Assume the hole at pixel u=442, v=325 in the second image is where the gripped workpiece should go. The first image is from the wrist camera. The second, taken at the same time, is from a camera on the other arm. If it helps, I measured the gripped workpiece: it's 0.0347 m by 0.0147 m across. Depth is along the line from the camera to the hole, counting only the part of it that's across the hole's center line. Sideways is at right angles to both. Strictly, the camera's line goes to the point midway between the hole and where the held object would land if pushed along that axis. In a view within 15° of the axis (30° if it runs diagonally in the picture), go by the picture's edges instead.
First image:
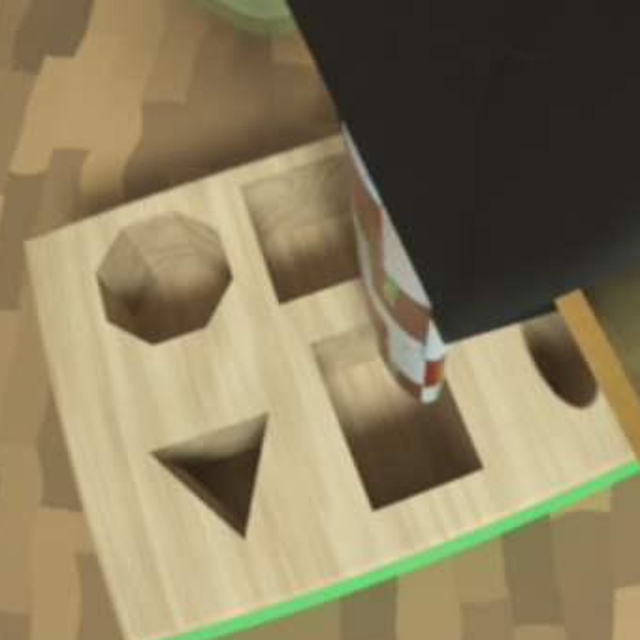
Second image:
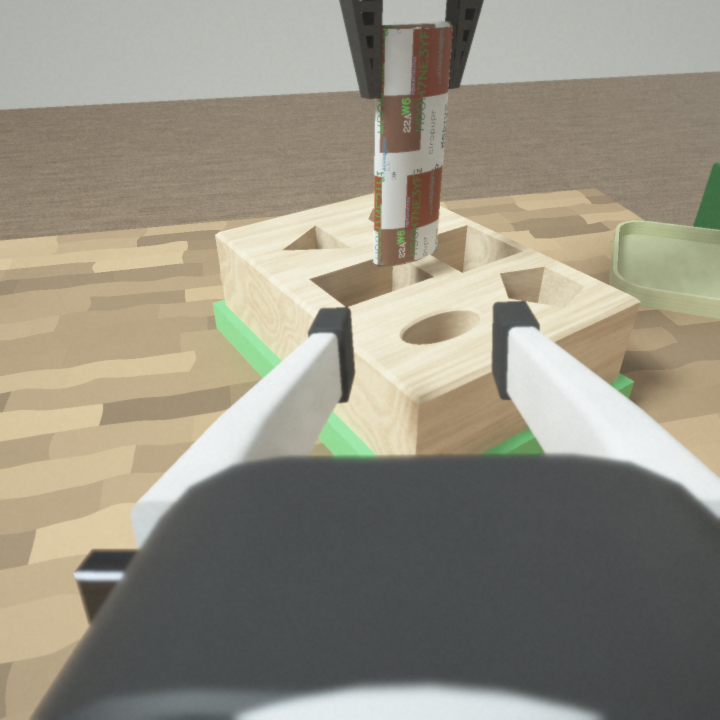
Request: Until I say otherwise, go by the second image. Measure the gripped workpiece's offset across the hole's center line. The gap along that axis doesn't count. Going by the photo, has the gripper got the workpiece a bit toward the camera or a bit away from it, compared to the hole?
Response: A bit away from the camera, 39.9 mm.
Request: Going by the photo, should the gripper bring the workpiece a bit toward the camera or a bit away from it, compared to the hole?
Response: A bit toward the camera, 39.9 mm.
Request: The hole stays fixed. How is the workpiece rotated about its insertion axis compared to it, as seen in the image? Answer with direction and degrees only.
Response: counterclockwise 2 degrees
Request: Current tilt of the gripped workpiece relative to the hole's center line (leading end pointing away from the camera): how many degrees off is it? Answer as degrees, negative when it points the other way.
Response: -3
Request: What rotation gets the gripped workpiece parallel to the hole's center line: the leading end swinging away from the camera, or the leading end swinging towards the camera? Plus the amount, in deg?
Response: 3° away
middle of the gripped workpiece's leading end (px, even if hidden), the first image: [404, 340]
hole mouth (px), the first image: [559, 343]
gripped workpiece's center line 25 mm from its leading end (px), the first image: [404, 307]
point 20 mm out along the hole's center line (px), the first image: [579, 320]
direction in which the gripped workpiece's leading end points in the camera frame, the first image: [-0.01, 0.40, 0.92]
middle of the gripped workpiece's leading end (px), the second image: [405, 256]
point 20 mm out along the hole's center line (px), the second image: [445, 280]
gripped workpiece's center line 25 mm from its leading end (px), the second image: [408, 201]
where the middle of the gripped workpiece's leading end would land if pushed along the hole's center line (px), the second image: [404, 276]
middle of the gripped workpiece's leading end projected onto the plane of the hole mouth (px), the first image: [402, 350]
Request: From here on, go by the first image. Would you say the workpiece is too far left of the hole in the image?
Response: Yes
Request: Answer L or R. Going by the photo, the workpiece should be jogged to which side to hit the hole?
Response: R
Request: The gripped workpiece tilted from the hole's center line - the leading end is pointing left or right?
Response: right
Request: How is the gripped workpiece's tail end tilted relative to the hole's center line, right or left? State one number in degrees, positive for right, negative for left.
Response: -3
